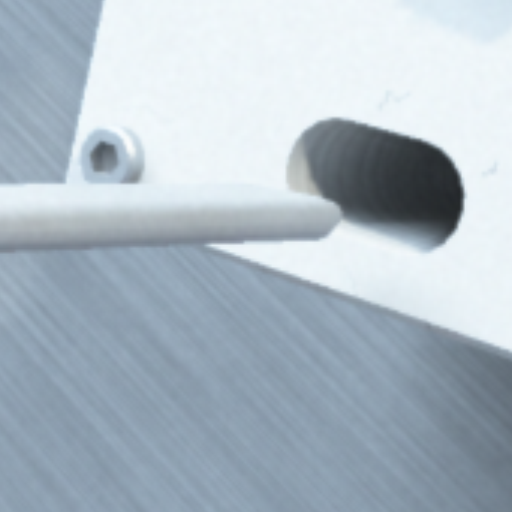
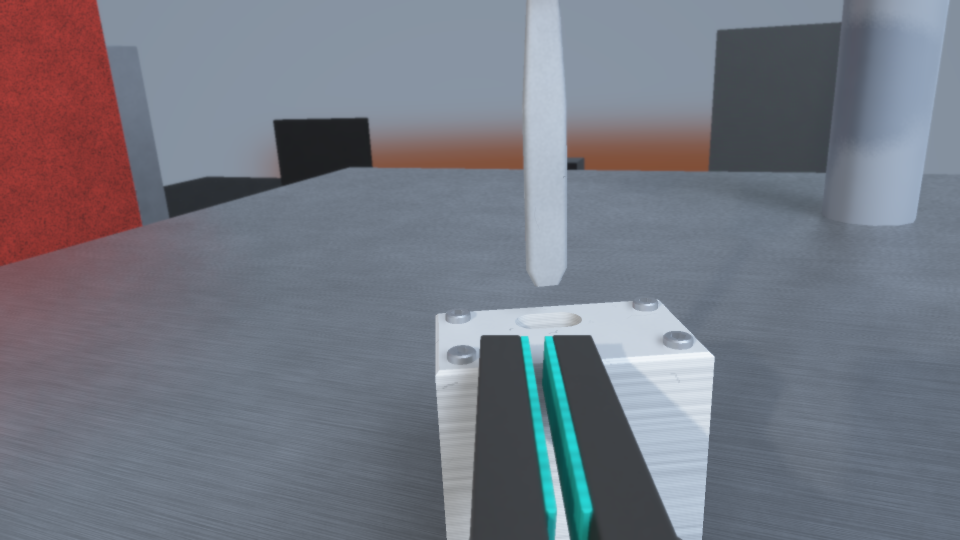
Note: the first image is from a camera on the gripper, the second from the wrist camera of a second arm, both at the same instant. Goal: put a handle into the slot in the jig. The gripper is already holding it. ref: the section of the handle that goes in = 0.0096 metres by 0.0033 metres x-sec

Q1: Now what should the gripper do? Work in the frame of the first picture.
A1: Twist the handle 5.9 degrees clockwise, as seen from its tail end. Then push it straight in.
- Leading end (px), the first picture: (308, 210)
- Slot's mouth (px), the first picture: (372, 185)
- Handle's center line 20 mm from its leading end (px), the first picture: (149, 213)
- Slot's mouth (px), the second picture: (548, 320)
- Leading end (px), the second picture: (546, 284)
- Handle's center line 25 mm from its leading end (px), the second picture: (545, 177)
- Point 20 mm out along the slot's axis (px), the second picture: (547, 237)
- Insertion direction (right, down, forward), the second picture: [0.05, 0.96, 0.29]
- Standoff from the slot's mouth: 8 mm
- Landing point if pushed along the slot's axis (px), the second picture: (547, 317)
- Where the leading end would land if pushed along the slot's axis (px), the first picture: (366, 208)
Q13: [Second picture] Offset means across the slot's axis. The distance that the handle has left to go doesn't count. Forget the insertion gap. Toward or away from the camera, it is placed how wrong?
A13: Too far away from the camera
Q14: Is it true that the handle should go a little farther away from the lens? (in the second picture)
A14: No
